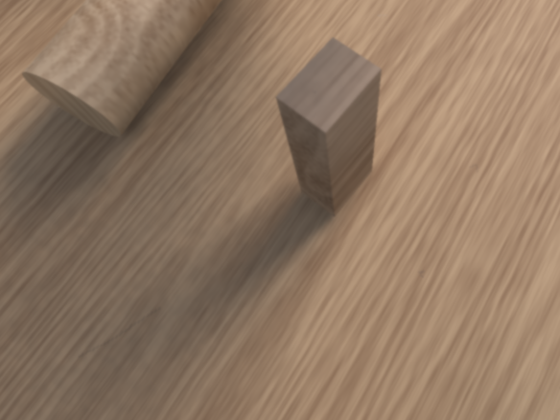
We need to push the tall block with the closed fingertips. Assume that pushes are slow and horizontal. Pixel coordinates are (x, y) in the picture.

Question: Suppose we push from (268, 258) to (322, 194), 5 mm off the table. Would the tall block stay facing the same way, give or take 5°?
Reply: Yes.
